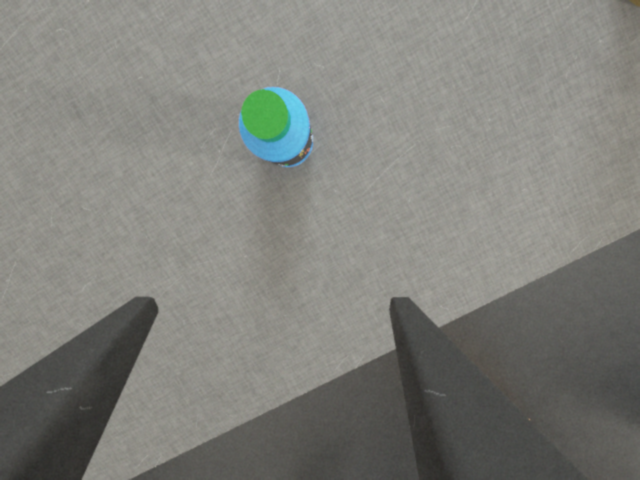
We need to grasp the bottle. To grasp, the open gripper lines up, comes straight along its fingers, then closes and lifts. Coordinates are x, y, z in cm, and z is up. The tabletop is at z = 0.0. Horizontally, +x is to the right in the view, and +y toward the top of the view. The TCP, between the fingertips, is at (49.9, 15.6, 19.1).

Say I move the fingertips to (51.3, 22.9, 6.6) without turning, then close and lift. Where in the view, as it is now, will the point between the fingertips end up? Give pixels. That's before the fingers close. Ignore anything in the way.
(319, 143)

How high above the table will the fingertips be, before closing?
6.6 cm

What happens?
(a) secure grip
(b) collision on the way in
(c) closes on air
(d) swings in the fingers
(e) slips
b
